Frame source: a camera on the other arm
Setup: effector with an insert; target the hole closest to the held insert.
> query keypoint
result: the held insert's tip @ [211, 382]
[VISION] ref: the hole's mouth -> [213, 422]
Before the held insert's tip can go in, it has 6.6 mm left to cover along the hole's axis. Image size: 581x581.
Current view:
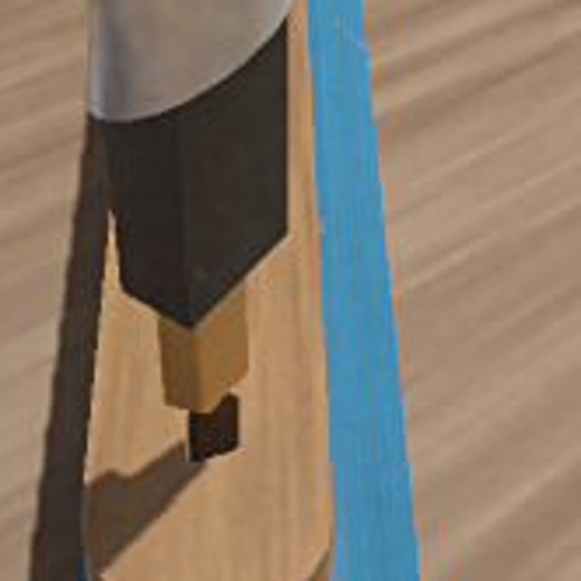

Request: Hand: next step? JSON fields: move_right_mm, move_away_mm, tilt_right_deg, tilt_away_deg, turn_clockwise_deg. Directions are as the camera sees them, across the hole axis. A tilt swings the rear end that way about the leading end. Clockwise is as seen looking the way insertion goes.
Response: {"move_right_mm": 0.0, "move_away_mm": 2.9, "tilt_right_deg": 1, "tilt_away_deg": 7, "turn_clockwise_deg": -37}
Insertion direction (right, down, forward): [0.04, 0.76, 0.65]
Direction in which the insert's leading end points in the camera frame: [0.05, 0.68, 0.74]
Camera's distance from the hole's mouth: 11.5 cm
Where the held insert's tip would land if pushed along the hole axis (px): [214, 453]
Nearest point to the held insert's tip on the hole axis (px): [210, 351]
